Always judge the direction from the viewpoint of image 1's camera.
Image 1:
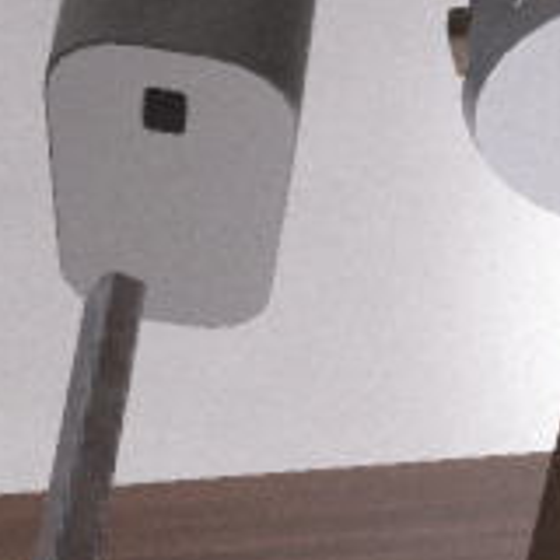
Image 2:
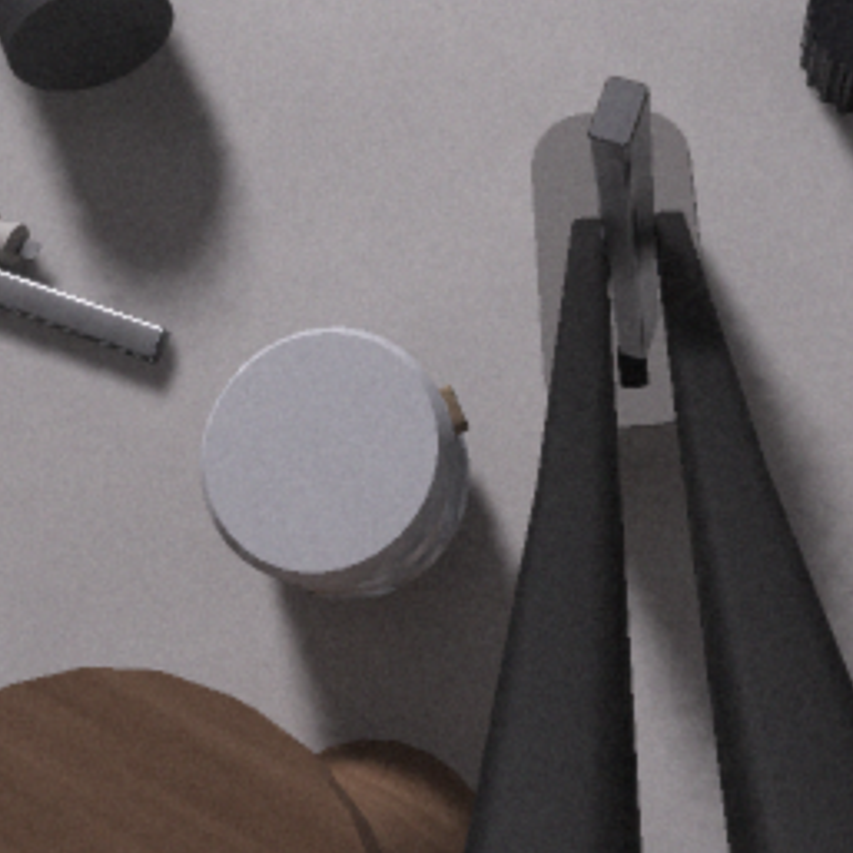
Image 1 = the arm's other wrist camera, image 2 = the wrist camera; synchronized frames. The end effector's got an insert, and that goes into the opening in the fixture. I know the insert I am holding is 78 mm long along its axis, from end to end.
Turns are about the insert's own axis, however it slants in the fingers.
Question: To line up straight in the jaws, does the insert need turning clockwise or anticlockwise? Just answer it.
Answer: Anticlockwise

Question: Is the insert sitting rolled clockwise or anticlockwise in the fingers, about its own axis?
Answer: Clockwise
